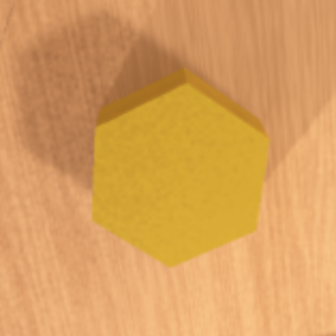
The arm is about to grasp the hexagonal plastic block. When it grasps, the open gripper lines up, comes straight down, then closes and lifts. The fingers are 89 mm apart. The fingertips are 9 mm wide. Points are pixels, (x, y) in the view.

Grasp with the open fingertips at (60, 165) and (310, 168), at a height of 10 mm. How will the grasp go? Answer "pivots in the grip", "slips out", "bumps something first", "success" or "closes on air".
success
